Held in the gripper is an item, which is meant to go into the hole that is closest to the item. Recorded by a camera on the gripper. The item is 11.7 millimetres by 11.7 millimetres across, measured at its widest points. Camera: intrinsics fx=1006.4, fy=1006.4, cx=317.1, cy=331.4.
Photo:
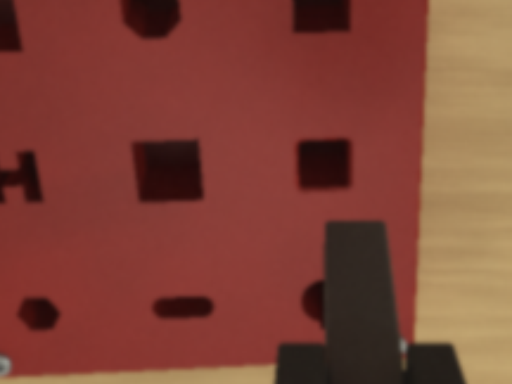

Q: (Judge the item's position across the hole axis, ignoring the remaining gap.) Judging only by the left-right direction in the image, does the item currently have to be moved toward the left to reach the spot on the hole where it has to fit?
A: Yes
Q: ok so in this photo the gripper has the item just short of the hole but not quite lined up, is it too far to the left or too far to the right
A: too far to the right
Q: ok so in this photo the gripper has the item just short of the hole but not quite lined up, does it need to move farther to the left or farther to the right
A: farther to the left
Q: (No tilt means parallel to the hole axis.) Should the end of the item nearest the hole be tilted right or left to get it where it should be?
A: left
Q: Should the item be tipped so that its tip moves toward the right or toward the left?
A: Its tip should move toward the left.
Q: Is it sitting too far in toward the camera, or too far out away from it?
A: Too far in toward the camera
